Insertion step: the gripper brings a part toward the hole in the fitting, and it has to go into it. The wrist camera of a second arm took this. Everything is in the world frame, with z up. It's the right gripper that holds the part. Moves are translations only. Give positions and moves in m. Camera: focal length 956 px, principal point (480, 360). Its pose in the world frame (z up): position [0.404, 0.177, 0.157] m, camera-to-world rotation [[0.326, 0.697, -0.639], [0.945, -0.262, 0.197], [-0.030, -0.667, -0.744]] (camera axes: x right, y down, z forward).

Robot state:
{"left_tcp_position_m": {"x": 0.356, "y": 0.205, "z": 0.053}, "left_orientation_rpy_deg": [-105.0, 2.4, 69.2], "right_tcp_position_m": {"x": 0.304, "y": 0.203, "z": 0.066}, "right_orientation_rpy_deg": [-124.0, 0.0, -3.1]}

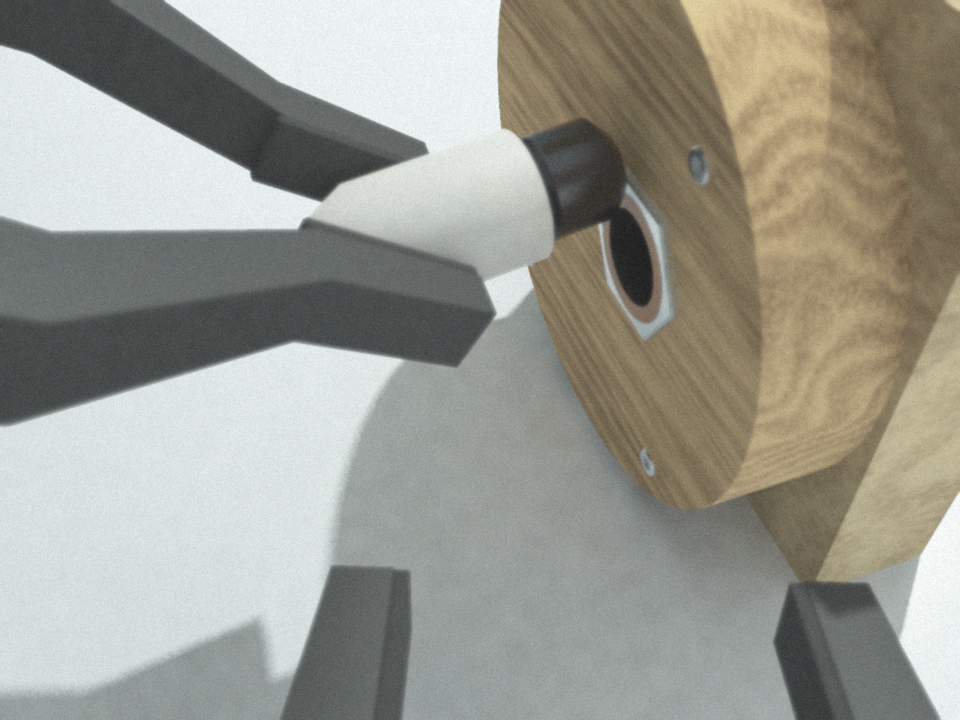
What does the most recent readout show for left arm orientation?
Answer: [-105.0, 2.4, 69.2]
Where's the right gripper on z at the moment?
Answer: 0.066 m
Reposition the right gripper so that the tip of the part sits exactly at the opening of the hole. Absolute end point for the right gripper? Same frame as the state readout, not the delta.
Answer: {"x": 0.310, "y": 0.205, "z": 0.052}
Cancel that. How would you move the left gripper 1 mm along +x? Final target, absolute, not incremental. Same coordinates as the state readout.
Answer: {"x": 0.357, "y": 0.205, "z": 0.053}
